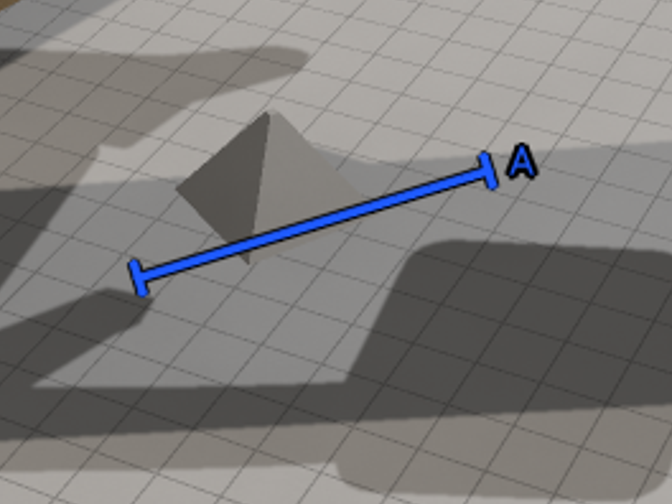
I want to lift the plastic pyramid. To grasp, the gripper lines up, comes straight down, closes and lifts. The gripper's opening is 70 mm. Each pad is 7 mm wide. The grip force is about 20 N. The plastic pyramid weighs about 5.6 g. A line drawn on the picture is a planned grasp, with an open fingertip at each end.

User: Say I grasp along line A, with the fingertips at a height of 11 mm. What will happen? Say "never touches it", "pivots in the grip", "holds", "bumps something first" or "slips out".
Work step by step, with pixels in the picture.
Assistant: Open fingertips: (138, 278) and (488, 170)
Way in: clear.
Between the pads: nothing. They close 12 mm to the side of it.
Answer: never touches it
